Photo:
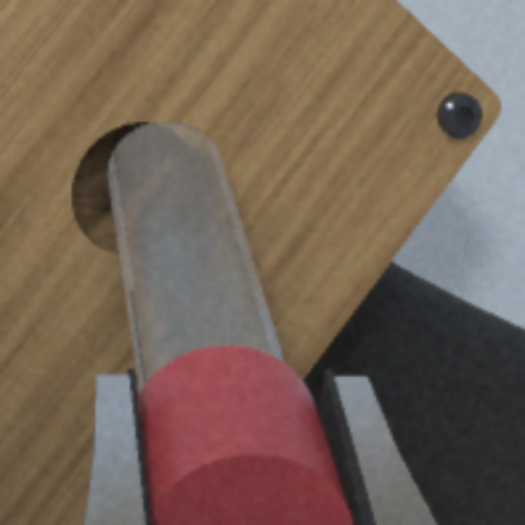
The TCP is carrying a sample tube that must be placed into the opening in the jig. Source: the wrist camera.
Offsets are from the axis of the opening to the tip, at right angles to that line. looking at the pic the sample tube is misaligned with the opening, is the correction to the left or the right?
to the left
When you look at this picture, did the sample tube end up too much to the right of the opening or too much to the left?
right
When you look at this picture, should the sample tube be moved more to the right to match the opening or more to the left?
left
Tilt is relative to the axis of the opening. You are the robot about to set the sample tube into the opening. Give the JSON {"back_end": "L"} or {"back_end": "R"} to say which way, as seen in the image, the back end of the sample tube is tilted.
{"back_end": "L"}
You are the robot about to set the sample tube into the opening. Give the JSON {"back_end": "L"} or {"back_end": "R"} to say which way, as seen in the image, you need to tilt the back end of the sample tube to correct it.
{"back_end": "R"}
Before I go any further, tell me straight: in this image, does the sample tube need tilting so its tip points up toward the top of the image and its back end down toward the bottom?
No
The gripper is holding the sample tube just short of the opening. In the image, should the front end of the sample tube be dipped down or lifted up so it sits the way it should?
down
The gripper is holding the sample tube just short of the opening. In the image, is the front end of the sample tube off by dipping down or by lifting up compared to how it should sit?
up
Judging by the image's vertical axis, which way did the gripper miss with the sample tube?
Up
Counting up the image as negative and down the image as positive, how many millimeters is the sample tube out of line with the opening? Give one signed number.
-3.3 mm
